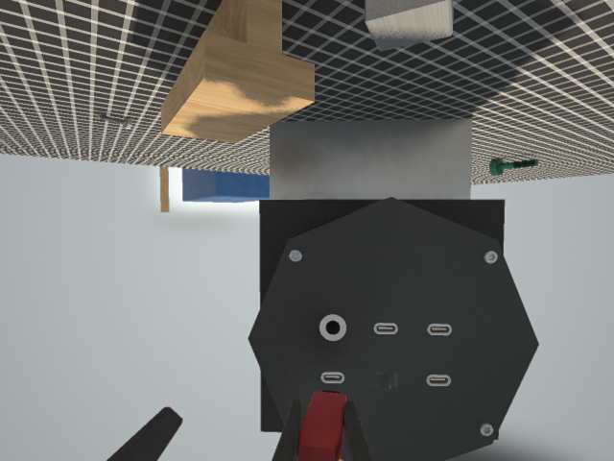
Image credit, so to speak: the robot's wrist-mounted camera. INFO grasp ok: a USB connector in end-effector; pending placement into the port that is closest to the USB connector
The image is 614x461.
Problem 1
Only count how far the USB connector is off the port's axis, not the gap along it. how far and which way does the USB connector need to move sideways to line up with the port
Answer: 1.1 mm right
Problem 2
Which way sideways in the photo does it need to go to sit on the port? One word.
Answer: right
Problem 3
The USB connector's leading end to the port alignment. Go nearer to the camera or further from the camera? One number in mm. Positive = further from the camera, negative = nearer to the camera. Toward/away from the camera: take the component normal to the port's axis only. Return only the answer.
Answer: 1.2
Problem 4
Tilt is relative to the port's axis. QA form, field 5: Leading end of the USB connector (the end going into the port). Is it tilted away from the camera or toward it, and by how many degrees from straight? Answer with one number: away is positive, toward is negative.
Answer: 7.5°
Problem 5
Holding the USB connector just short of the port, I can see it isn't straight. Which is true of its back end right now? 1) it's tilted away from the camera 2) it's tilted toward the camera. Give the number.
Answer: 2
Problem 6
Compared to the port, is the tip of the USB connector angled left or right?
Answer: Right.
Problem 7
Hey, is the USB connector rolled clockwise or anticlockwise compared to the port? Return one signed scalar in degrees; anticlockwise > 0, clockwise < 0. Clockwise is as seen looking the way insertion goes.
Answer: 0.0
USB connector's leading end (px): (331, 393)
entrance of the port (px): (332, 377)
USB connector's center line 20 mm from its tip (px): (326, 416)
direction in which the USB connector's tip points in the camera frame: [0.17, 0.08, 0.98]
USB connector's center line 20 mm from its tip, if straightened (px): (332, 423)
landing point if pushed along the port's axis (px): (330, 375)
